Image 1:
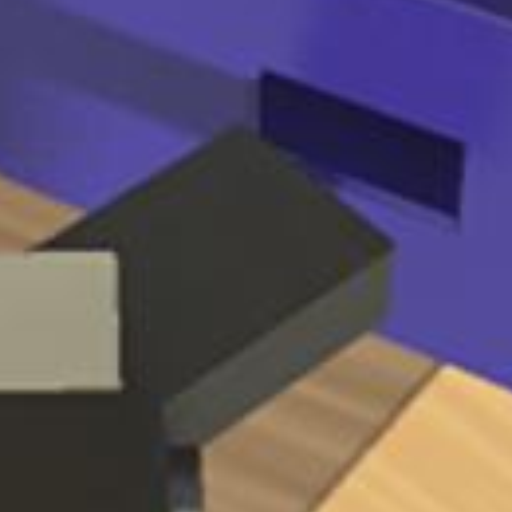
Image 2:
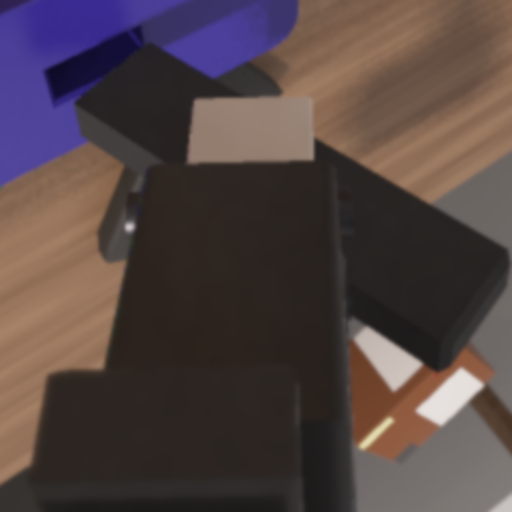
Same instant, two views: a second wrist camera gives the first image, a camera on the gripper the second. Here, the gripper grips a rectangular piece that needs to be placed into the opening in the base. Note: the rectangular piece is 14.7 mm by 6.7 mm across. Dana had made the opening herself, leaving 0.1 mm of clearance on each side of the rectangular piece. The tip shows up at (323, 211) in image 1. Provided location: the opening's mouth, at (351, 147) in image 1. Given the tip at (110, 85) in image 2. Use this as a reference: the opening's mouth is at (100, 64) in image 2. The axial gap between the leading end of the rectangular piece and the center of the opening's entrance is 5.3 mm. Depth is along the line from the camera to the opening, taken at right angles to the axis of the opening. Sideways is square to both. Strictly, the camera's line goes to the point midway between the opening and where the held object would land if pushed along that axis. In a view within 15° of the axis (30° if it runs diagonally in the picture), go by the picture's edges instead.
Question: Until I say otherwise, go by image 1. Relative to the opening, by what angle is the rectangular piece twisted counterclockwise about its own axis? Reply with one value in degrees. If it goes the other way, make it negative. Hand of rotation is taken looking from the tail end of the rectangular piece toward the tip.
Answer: -2
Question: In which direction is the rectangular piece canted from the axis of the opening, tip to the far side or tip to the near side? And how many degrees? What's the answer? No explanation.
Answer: near side, 9°
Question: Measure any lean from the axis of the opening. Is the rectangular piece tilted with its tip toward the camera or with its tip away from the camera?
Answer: It's tilted 9° with its tip toward the camera.
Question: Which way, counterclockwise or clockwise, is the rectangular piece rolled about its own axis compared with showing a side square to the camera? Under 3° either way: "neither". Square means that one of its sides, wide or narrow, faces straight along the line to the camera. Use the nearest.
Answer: counterclockwise
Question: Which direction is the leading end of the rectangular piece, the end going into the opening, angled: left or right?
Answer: right
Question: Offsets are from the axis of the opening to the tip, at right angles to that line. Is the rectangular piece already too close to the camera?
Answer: No
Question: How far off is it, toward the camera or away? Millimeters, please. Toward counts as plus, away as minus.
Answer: -0.7 mm
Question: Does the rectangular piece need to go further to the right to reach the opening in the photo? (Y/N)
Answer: N
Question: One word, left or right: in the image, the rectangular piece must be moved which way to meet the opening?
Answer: left
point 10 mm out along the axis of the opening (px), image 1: (279, 238)
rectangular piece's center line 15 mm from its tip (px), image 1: (149, 324)
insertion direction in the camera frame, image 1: [0.54, -0.52, 0.66]
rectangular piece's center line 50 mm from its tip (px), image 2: (407, 269)
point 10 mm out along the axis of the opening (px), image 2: (131, 108)
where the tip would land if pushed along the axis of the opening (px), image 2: (94, 61)
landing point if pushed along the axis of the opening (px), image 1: (360, 164)
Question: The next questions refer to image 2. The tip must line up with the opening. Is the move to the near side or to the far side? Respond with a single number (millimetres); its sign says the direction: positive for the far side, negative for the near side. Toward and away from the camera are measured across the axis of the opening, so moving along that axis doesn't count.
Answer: 1.3
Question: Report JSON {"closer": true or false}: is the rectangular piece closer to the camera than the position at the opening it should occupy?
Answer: {"closer": true}
